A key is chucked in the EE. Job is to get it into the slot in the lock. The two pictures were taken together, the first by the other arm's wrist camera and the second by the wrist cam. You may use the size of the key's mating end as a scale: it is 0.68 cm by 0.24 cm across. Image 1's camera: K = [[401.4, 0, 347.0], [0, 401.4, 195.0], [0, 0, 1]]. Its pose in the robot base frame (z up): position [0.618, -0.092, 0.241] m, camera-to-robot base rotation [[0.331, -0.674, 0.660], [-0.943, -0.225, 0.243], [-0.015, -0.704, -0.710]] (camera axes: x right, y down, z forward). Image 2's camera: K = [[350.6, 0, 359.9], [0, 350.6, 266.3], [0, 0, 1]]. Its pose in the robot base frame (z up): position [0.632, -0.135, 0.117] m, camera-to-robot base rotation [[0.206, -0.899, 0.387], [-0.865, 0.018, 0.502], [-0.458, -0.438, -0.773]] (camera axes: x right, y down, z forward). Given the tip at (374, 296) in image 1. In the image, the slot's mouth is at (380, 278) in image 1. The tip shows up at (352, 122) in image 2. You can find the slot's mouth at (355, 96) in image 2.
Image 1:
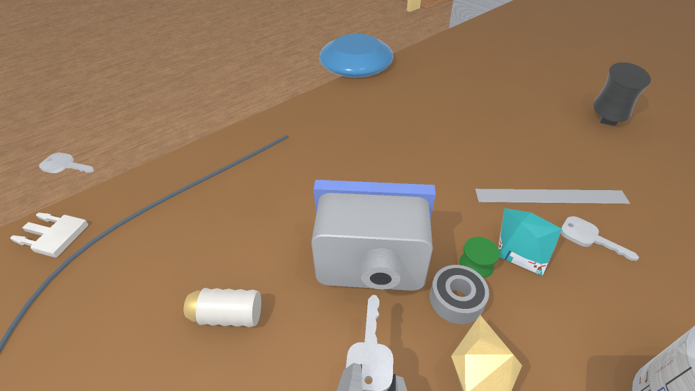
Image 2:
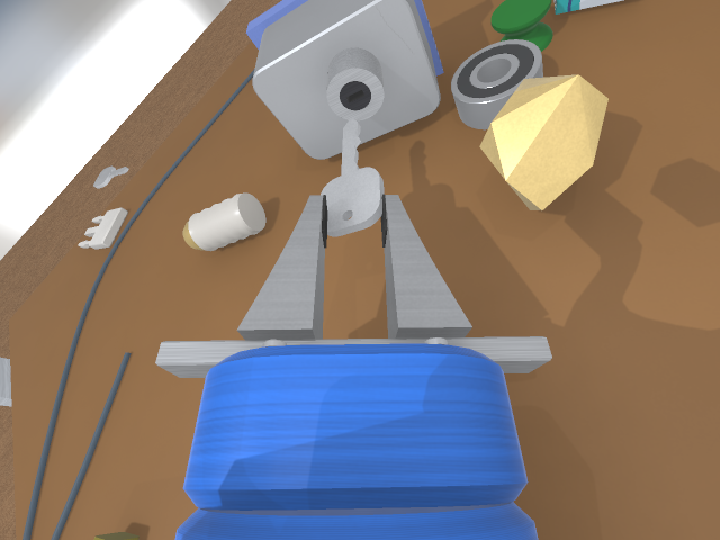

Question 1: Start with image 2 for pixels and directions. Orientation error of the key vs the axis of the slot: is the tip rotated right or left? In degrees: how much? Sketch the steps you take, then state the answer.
Tip at (352, 122)
50 mm back along its center line: (349, 223)
If it were straight, that would be at (353, 222)
The difference has a component of 3.9 px left
At about 3.06 px/mm, that's 3.9 / 3.06 = 1.3 mm
Its rear end leans asin(1.3 / 50) = 1° that way, so its tip points right
Answer: Right, 1°

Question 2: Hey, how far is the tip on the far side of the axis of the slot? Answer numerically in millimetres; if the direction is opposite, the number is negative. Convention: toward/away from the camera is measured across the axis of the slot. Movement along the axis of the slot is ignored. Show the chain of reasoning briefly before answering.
Image 2: tip at (352, 122), slot at (355, 96)
Image 1: tip at (374, 296), slot at (380, 278)
Let g be the gap along the axis, d the offset away from image 2's camera, and s the offset to the right in image 2
s ≈ -1.4 mm
In image 2 it looks 9.2 mm out along the axis: 0.56 g + 0.83 d + 0.01 s = 9.2
In image 1 it looks 9.9 mm out along the axis: 0.84 g + 0.48 d + 0.26 s = 9.9
Solving: g = 9.6 mm, d = 4.6 mm
Answer: +4.6

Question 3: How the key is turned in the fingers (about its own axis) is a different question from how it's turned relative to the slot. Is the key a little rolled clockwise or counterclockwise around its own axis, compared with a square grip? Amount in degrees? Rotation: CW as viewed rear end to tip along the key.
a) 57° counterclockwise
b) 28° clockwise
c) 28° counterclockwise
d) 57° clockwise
c

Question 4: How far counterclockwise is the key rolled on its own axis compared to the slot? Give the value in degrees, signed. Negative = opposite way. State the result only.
0

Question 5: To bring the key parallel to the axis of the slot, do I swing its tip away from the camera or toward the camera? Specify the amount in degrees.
Away, 1°
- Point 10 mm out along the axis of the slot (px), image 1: (380, 293)
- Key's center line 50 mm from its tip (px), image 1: (368, 386)
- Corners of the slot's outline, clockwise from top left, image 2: (345, 97), (361, 89), (365, 95), (349, 102)
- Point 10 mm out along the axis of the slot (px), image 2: (355, 112)
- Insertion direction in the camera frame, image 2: [-0.02, -0.86, 0.50]
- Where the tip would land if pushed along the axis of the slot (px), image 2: (352, 106)
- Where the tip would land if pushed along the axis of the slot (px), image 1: (374, 281)
